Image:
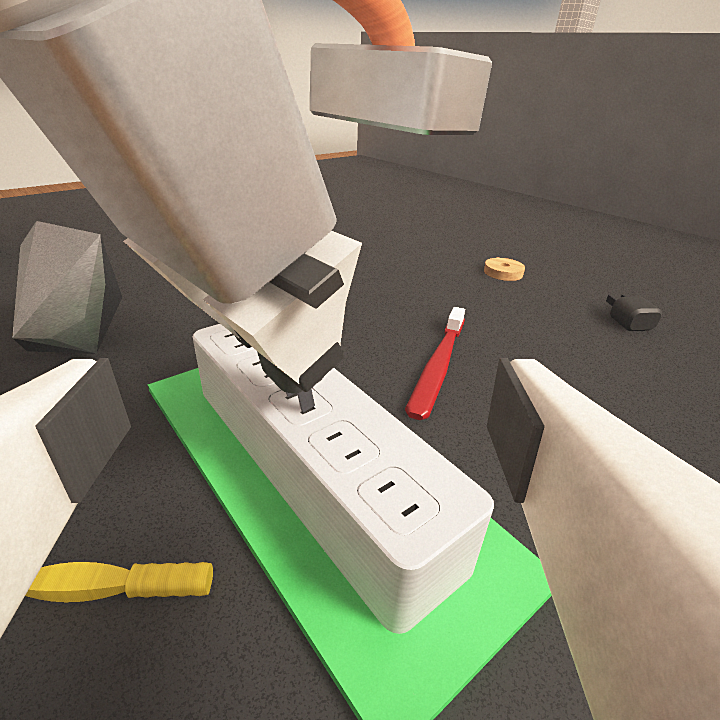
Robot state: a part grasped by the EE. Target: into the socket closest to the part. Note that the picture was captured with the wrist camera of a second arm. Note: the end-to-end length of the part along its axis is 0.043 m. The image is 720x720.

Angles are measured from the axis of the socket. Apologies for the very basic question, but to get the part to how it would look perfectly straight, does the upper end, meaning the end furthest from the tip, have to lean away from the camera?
Yes
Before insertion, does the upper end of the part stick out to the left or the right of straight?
left
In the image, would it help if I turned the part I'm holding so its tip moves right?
No
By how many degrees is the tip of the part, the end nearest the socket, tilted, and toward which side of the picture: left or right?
8° to the right
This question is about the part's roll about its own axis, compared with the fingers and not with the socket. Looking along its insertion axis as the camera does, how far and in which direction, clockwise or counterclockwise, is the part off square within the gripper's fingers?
It's 6° clockwise off square in the fingers.
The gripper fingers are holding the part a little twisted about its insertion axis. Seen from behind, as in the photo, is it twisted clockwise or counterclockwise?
Clockwise
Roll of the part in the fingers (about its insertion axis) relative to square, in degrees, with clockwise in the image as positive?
6°
